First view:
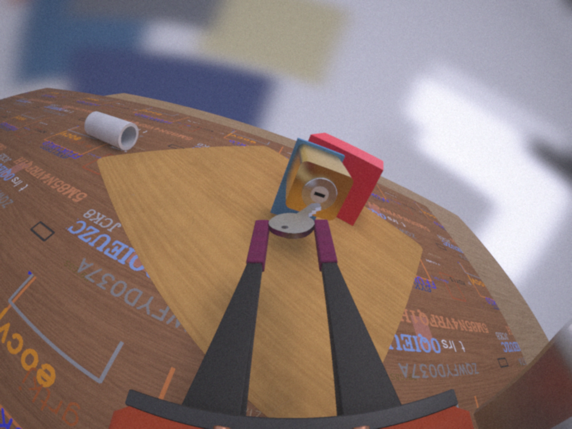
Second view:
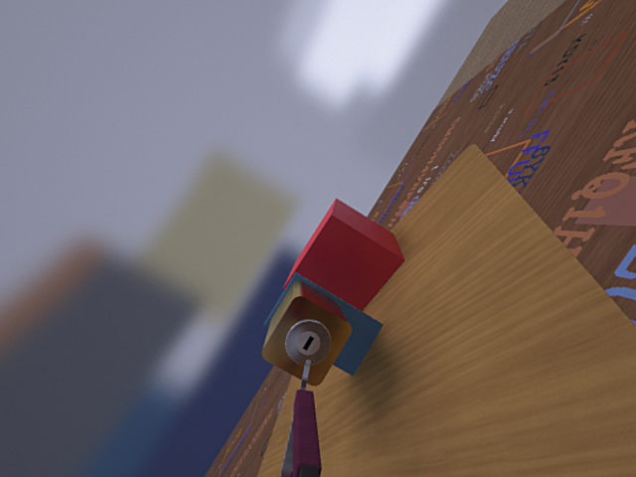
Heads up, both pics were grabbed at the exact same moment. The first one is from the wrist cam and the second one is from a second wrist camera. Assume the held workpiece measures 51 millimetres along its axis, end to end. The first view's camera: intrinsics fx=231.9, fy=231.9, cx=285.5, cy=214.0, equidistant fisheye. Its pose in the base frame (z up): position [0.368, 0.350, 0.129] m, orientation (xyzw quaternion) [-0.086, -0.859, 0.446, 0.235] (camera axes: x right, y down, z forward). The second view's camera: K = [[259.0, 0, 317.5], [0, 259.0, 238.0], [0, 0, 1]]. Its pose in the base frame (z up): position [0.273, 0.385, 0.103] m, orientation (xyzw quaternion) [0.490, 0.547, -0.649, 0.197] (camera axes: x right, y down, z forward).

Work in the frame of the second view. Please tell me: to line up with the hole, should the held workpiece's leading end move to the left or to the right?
Right

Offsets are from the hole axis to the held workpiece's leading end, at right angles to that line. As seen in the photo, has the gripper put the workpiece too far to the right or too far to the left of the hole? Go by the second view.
It has put it too far to the left.

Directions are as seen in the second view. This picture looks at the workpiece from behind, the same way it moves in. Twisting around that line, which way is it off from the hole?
Counterclockwise.

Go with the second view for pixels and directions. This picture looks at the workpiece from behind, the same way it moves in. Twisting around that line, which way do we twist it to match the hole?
Clockwise.

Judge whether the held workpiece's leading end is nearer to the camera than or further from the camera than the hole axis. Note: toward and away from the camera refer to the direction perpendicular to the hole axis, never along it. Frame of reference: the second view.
Further

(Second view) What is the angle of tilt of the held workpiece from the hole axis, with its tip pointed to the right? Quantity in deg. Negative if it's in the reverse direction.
15

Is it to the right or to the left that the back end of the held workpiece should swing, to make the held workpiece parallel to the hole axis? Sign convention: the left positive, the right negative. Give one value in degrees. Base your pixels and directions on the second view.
-15

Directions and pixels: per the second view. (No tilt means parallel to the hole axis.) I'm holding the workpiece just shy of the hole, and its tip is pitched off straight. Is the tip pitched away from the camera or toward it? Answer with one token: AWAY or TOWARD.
TOWARD

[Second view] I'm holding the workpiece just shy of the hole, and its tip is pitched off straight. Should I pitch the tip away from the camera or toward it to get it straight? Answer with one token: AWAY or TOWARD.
AWAY

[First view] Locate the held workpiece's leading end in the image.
(318, 205)

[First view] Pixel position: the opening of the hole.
(319, 194)

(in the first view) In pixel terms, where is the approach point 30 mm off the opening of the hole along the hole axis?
(324, 214)

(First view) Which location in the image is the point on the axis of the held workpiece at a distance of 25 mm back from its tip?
(302, 217)

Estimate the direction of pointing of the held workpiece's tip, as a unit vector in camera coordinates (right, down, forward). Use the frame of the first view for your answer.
[0.52, -0.34, 0.78]

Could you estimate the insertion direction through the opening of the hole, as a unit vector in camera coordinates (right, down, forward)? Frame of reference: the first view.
[0.02, -0.51, 0.86]

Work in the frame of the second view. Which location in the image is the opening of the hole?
(308, 343)

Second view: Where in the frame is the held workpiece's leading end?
(308, 361)

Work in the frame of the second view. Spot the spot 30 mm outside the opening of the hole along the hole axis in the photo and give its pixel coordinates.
(311, 368)

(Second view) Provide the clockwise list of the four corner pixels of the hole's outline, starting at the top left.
(310, 335), (314, 338), (306, 350), (302, 348)

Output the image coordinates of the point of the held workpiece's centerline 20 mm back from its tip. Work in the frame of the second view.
(300, 399)

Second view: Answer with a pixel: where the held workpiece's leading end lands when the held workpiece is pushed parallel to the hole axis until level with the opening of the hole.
(306, 347)

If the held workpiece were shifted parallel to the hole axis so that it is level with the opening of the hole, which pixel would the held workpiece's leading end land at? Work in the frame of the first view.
(316, 194)

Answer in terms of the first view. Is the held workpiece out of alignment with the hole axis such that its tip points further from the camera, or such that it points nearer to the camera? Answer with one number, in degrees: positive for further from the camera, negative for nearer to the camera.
16
